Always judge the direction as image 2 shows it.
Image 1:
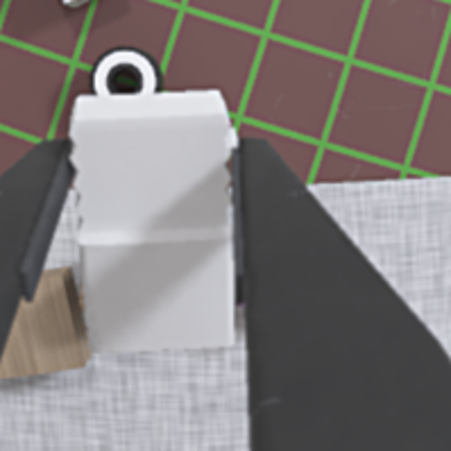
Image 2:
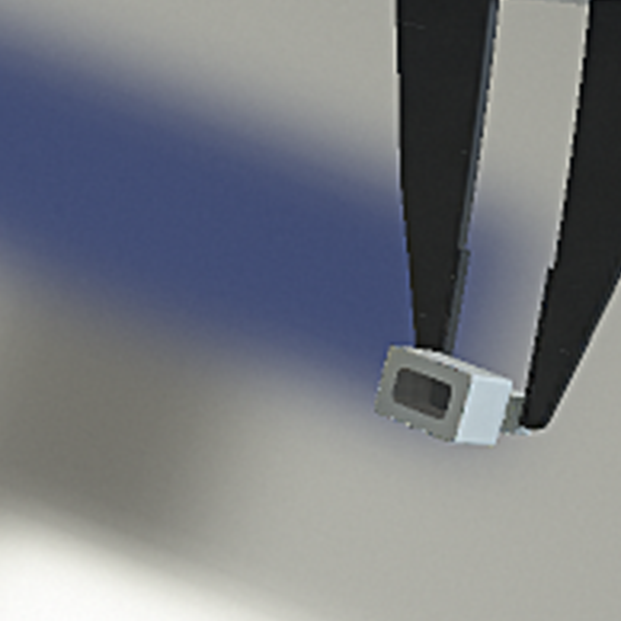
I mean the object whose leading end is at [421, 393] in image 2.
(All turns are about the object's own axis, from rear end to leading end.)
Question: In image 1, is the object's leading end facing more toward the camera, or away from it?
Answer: Away
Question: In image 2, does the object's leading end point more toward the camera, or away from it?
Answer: Toward
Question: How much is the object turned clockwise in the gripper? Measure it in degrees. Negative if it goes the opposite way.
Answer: +5
